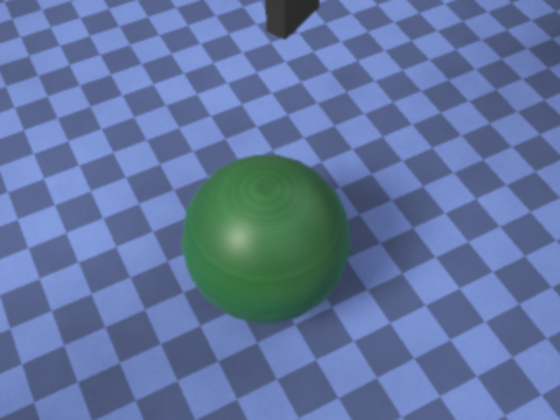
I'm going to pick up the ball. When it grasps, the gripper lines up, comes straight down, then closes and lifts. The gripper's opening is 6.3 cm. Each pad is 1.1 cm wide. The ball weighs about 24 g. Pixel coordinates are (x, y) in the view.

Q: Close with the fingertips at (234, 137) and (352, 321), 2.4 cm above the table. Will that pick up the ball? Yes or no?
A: Yes
